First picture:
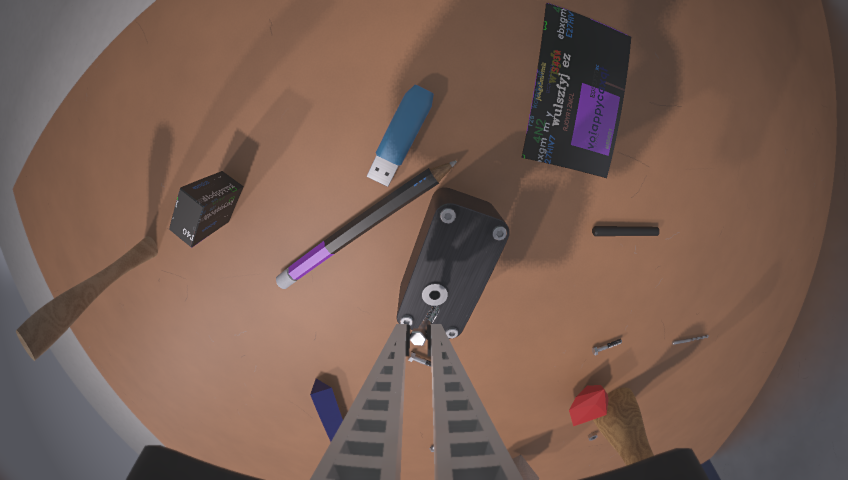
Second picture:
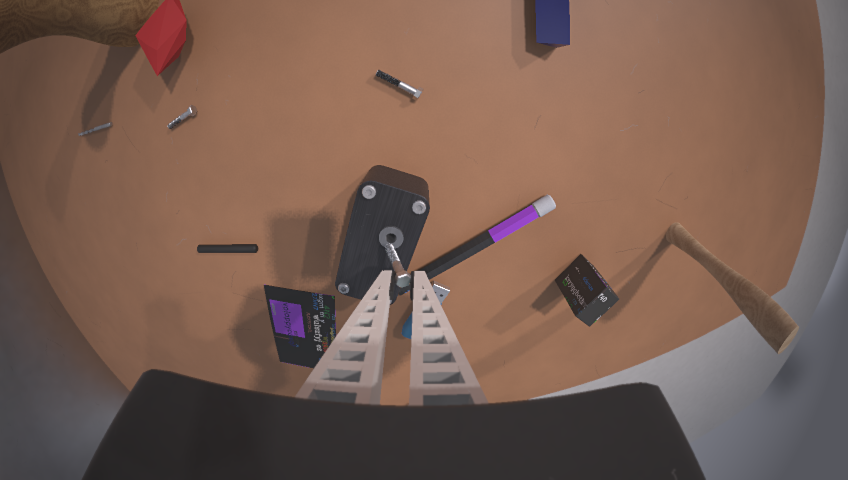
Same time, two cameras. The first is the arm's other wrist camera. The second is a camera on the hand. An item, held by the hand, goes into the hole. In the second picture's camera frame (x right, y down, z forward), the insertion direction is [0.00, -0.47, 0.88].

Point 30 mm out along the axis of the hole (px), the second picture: (384, 272)
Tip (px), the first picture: (435, 308)
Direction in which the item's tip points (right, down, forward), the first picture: [0.32, -0.28, 0.91]
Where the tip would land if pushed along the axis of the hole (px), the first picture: (434, 296)
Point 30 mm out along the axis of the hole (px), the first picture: (437, 336)
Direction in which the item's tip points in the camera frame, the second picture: [-0.32, -0.54, 0.78]
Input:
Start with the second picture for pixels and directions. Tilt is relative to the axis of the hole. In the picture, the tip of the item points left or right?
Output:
left
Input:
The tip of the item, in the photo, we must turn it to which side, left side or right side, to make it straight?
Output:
right
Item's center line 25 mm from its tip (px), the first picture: (417, 339)
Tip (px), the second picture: (388, 247)
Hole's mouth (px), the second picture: (391, 238)
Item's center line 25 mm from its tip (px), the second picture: (404, 281)
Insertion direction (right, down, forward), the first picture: [0.00, -0.39, 0.92]
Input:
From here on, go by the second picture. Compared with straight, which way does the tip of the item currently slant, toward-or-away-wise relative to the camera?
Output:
Toward the camera
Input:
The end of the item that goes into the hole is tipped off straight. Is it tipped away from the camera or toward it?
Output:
toward
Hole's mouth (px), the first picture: (434, 295)
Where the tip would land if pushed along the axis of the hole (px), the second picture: (390, 236)
